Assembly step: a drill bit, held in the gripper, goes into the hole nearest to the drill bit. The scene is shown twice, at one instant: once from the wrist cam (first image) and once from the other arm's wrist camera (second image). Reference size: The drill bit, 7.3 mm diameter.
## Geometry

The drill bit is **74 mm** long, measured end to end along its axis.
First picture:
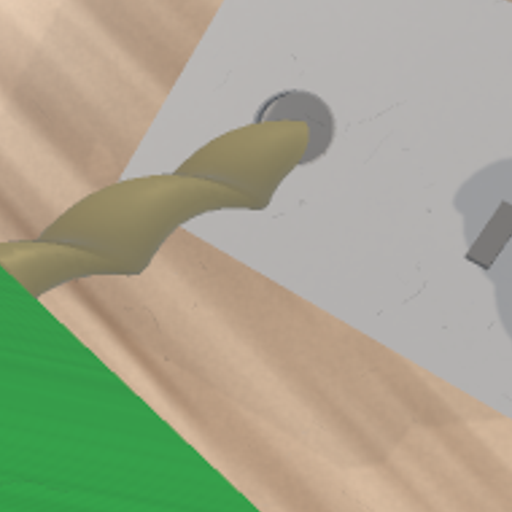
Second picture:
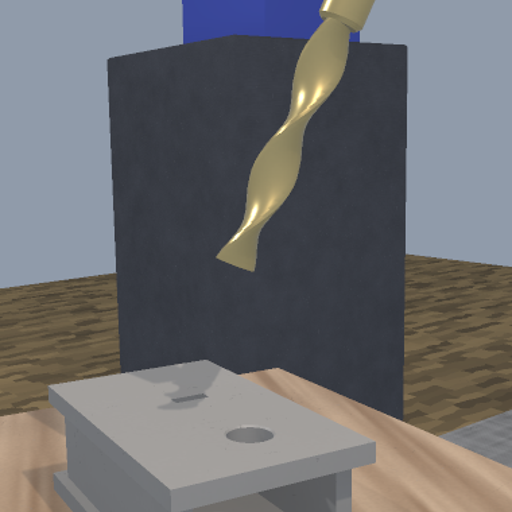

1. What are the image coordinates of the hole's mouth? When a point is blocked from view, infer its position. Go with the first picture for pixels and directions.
(293, 128)
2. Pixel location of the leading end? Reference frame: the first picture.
(283, 152)
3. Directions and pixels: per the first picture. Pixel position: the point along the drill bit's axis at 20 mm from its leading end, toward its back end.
(153, 215)
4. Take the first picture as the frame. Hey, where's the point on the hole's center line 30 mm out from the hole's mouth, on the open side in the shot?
(242, 135)
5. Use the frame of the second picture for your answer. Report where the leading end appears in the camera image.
(235, 264)
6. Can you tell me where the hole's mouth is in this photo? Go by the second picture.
(249, 433)
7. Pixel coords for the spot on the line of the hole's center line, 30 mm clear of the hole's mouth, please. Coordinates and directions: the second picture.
(246, 251)
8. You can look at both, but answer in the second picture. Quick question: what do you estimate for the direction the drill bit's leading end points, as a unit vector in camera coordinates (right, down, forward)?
[-0.39, 0.91, 0.15]
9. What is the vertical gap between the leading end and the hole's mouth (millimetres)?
27.6
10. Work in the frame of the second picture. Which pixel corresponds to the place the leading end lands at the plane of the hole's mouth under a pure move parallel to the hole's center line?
(238, 427)
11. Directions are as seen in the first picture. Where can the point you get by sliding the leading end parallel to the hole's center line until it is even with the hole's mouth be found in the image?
(324, 143)
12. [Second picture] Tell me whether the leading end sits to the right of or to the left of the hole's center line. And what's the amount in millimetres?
1.8 mm left
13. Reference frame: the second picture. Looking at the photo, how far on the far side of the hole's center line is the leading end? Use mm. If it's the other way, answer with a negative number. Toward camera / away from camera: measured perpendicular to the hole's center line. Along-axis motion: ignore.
2.9
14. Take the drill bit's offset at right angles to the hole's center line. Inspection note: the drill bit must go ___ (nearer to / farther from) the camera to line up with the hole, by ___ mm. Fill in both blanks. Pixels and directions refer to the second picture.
Nearer to, 2.9 mm
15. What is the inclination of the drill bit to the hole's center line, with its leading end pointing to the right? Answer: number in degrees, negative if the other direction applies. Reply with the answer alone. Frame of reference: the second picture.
-24
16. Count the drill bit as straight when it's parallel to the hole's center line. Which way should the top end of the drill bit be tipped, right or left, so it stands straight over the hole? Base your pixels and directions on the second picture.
It should be tipped left.
